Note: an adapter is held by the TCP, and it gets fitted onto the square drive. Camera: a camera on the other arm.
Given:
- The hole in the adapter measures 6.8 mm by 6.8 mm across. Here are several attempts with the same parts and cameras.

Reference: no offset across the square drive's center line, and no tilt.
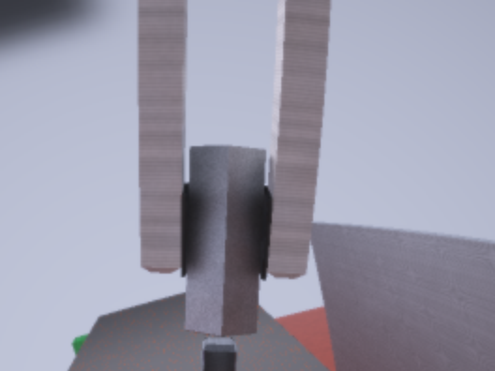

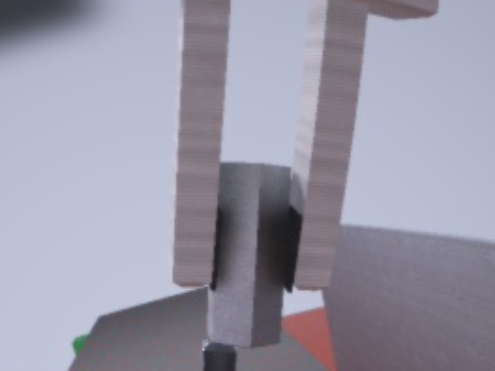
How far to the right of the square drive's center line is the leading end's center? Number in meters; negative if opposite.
0.004
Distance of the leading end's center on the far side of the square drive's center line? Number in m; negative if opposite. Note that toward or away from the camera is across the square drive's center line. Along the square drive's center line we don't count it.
0.002

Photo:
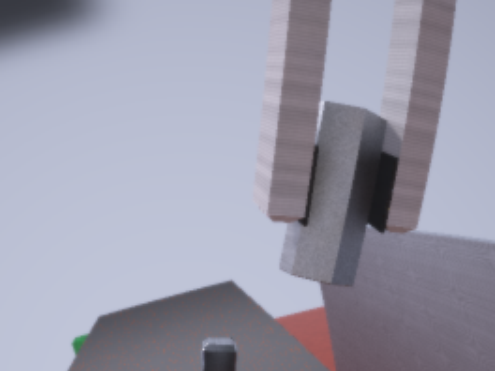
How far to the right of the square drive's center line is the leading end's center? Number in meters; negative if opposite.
0.017
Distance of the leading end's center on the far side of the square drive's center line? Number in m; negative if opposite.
0.006

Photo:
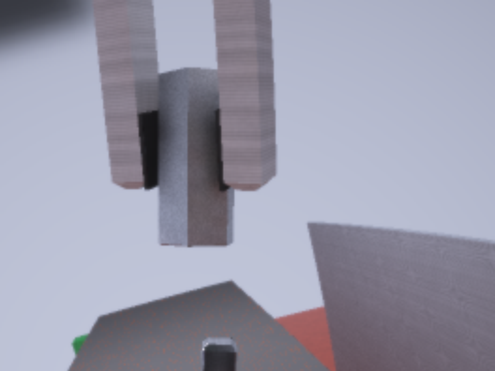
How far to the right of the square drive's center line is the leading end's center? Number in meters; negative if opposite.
-0.005
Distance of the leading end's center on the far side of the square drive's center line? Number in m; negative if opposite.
0.006

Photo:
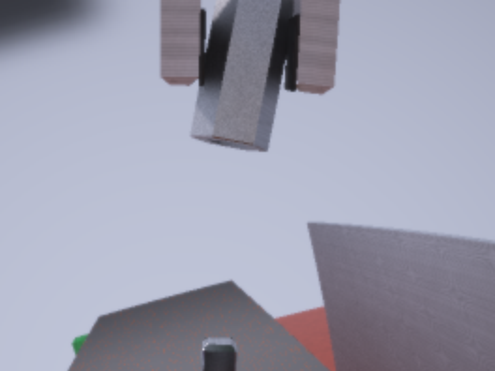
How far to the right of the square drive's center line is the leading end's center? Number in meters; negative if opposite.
0.000
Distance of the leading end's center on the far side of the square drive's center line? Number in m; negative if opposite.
0.006

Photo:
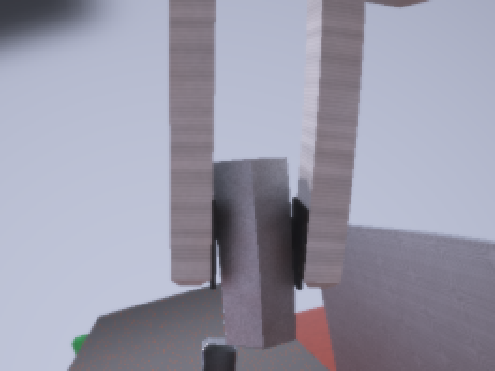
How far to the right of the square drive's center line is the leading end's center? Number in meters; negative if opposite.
0.007
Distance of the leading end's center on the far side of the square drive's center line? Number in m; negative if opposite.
0.001

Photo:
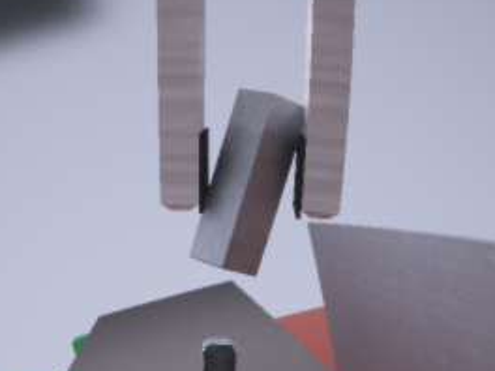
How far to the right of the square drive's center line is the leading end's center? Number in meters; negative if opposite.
0.000
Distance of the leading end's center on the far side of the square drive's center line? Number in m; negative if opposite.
0.004

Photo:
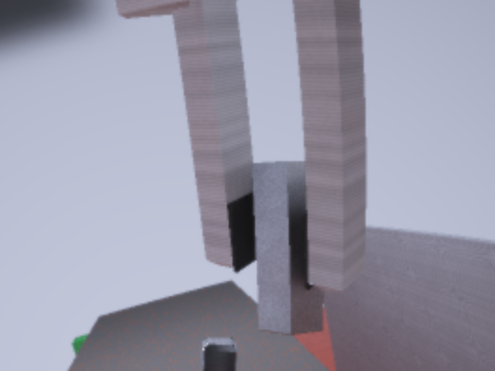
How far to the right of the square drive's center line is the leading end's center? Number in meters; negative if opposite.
0.014
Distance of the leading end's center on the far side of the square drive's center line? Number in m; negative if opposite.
0.010
